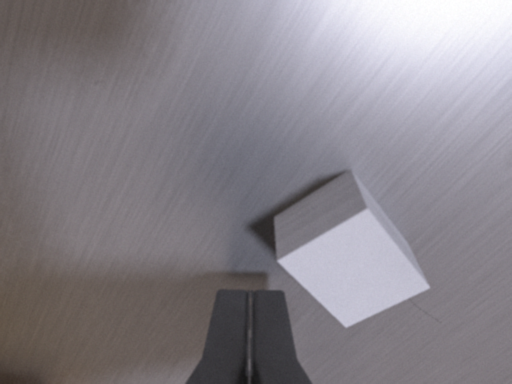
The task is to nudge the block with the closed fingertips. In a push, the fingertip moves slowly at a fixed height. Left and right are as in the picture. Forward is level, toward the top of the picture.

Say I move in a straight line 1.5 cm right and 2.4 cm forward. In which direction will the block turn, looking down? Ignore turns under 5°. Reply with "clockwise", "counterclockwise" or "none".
clockwise

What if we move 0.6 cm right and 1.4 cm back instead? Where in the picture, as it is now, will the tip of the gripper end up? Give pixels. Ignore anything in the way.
[269, 333]

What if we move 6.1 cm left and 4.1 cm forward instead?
[17, 197]
